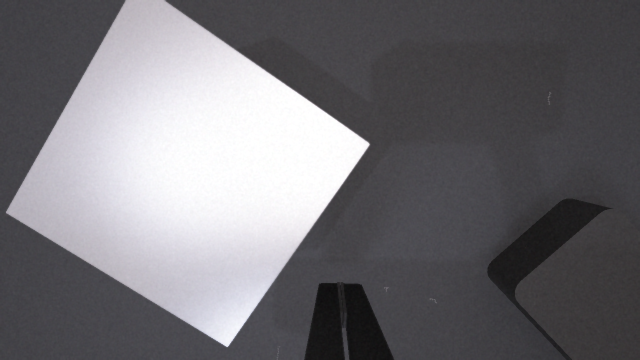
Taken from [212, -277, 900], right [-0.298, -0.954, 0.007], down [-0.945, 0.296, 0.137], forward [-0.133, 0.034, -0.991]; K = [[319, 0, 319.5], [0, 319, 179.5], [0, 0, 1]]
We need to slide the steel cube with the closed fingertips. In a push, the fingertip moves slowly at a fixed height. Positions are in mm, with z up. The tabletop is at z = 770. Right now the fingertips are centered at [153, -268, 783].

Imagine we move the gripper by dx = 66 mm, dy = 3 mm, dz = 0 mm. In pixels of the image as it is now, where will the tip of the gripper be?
[278, 126]

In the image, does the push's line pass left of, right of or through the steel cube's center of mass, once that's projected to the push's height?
Right of it

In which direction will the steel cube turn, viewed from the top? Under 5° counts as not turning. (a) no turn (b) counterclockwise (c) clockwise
b

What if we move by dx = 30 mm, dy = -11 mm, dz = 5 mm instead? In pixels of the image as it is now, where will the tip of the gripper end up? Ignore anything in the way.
[344, 211]
